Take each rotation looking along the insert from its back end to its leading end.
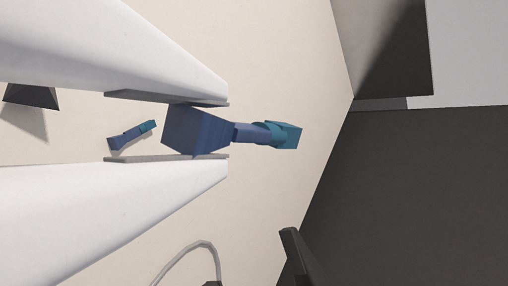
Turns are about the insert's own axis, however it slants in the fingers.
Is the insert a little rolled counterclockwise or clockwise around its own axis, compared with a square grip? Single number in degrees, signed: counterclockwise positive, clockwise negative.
-18
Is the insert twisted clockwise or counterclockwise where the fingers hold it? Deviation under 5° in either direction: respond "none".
Clockwise
